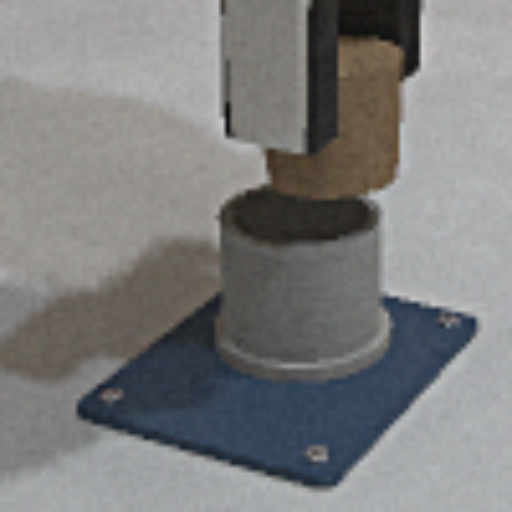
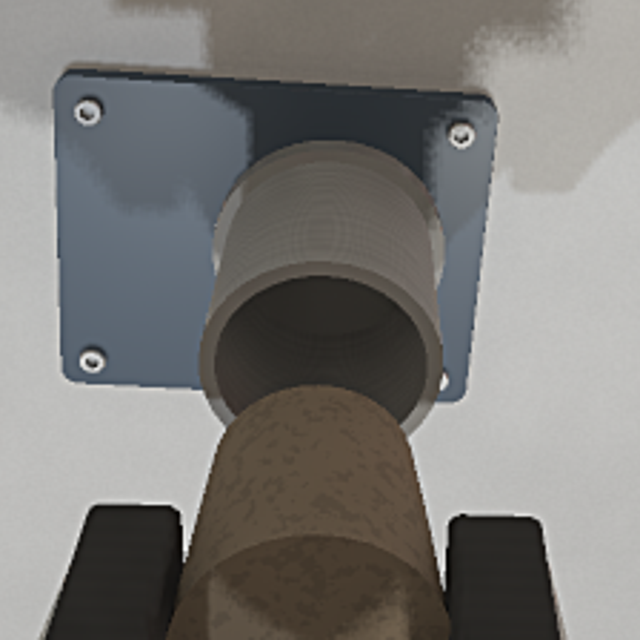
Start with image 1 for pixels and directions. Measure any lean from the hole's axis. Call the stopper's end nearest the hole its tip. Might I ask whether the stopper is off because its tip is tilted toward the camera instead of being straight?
Yes
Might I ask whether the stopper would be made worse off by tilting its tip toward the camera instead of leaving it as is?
Yes
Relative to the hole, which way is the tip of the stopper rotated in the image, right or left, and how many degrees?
Right, 2 degrees
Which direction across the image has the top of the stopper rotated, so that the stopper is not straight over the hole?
Left
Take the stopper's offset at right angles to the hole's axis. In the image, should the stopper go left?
Yes
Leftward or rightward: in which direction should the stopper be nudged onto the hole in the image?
Leftward
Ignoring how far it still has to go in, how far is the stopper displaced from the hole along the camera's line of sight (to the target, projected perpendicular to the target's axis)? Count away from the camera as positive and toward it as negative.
-3.7 mm
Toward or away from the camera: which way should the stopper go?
Away from the camera
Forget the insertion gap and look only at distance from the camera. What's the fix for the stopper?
Move it away from the camera.
